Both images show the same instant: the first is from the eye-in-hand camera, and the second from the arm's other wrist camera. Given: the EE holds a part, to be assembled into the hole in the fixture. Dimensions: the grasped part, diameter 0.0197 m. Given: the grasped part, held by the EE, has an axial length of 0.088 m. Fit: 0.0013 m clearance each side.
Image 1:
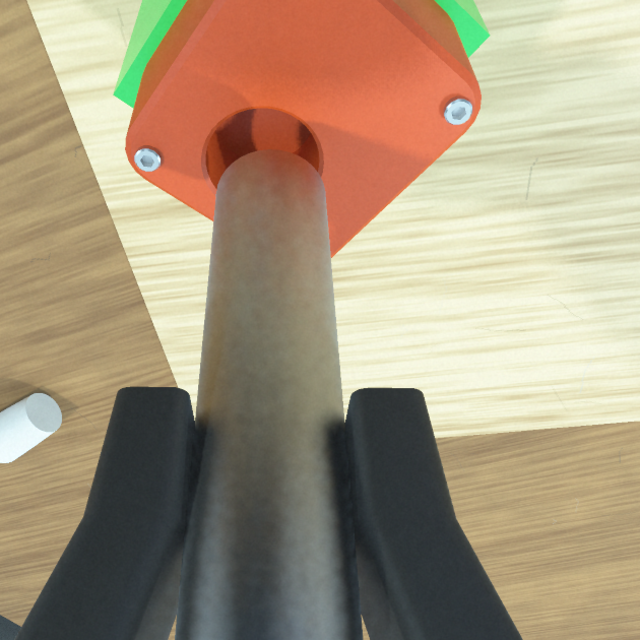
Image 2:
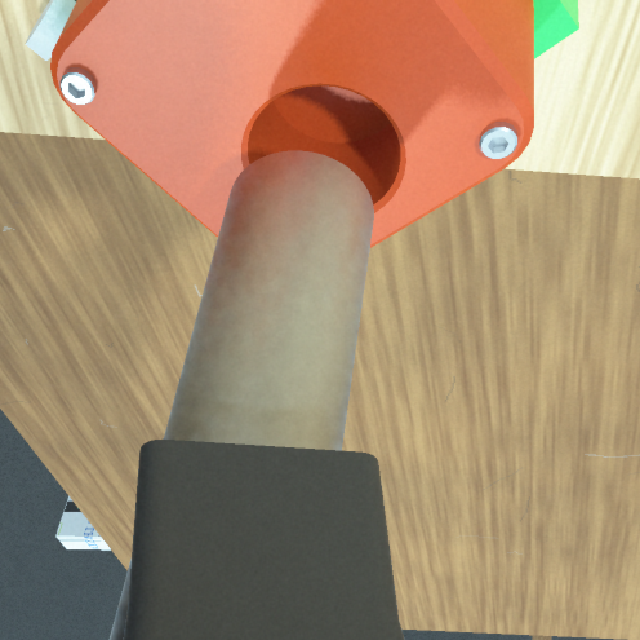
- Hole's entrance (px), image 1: [262, 164]
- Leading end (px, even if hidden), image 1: [270, 193]
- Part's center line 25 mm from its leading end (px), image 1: [270, 284]
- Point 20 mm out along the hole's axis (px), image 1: [261, 227]
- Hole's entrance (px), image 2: [322, 160]
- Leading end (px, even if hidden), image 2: [302, 204]
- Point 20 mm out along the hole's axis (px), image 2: [303, 258]
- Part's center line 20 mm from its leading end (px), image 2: [280, 312]
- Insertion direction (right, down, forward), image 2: [0.18, -0.84, 0.52]
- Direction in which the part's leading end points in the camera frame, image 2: [0.18, -0.84, 0.52]
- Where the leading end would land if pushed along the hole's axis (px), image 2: [313, 148]
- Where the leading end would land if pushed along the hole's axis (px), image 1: [271, 157]
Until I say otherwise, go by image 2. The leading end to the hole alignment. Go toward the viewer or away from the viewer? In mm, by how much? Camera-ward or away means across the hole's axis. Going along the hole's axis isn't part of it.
2 mm away
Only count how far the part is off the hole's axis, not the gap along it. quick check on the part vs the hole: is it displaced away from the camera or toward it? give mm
toward the camera, 2 mm
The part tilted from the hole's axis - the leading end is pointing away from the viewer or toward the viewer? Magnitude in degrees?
0°
